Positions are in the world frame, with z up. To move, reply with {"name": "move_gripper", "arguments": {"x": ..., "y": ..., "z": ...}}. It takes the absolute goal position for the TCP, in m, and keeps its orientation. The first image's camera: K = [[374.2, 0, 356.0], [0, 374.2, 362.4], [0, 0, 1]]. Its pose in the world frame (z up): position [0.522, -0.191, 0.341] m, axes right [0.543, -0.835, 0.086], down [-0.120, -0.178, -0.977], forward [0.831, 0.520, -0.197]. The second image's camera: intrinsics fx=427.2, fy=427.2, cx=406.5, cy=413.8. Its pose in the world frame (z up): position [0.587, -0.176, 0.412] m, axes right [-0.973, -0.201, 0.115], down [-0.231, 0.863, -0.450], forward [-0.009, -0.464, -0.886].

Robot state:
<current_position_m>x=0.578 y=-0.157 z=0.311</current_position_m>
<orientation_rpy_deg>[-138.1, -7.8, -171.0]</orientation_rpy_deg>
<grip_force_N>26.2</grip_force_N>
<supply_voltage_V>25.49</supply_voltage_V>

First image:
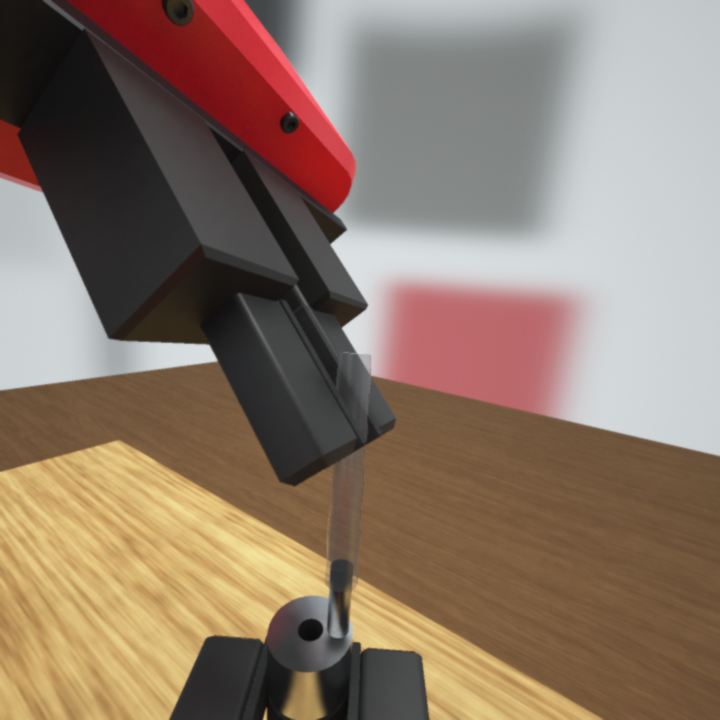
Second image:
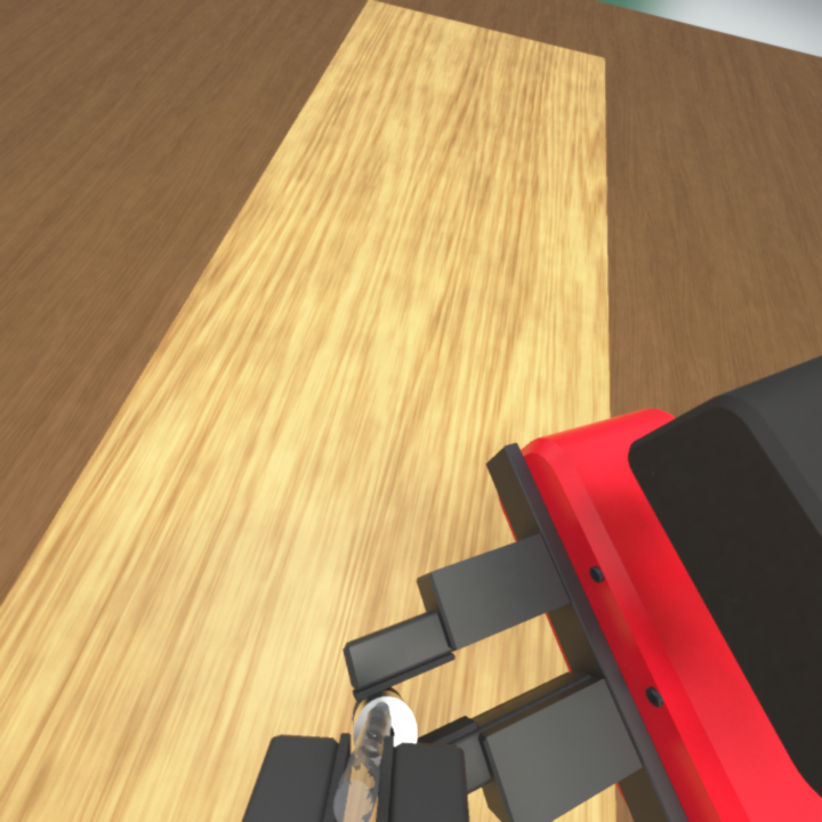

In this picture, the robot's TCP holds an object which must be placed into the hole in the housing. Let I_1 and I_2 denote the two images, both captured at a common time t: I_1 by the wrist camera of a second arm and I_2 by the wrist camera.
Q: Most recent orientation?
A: [-138.1, -7.8, -171.0]

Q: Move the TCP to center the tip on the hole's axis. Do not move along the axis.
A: {"name": "move_gripper", "arguments": {"x": 0.576, "y": -0.152, "z": 0.311}}

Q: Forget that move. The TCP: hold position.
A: {"name": "move_gripper", "arguments": {"x": 0.578, "y": -0.157, "z": 0.311}}
